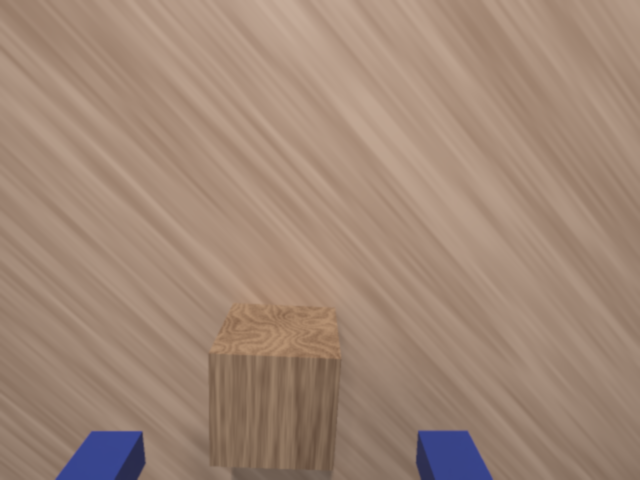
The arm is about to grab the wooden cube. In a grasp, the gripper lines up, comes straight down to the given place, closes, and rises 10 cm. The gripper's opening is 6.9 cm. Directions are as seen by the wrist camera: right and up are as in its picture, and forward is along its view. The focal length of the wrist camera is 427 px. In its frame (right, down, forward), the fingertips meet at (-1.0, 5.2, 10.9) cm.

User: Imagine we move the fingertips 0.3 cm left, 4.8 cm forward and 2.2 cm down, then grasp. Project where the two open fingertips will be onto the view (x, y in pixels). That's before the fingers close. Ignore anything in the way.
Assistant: (191, 441) and (379, 441)

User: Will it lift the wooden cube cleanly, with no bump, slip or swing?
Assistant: No.

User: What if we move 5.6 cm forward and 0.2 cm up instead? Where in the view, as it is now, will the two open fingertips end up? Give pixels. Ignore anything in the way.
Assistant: (204, 369) and (383, 369)

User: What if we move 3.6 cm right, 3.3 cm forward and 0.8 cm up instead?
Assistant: (293, 371) and (500, 372)

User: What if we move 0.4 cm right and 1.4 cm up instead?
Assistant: (159, 391) and (430, 391)

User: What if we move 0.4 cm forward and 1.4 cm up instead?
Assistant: (152, 383) and (412, 383)

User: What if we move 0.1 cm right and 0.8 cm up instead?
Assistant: (148, 413) and (418, 412)
